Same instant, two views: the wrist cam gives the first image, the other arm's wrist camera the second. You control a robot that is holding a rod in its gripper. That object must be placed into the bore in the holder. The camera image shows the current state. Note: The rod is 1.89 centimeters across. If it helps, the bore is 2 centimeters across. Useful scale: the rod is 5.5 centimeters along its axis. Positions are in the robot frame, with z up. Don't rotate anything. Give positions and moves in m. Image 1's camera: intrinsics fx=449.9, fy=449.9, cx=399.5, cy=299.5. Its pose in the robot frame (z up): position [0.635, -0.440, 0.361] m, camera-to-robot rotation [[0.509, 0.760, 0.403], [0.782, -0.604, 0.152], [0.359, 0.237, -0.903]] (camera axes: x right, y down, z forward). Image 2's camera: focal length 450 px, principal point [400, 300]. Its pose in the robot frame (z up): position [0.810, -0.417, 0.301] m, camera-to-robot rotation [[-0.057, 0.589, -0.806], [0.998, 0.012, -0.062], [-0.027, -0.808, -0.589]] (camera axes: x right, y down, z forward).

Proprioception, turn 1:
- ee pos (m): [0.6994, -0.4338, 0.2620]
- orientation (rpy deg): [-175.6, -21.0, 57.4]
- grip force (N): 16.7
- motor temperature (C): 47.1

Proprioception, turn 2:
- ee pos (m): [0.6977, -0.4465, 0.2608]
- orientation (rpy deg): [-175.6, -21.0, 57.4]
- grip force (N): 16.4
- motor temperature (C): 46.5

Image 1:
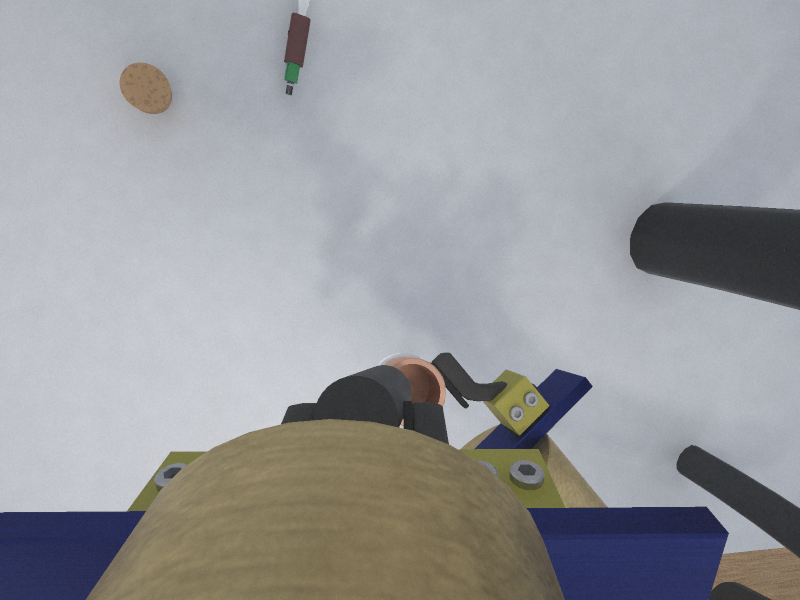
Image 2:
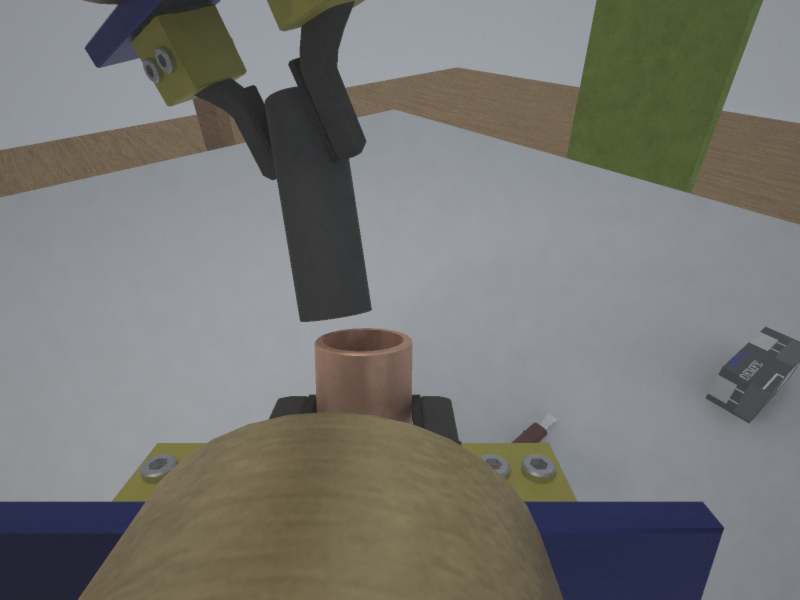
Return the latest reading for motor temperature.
46.5 C
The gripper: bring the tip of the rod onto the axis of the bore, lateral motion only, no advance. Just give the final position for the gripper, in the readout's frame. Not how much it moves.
[0.7037, -0.4384, 0.2637]
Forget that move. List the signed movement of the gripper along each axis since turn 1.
[-0.0017, -0.0127, -0.0012]
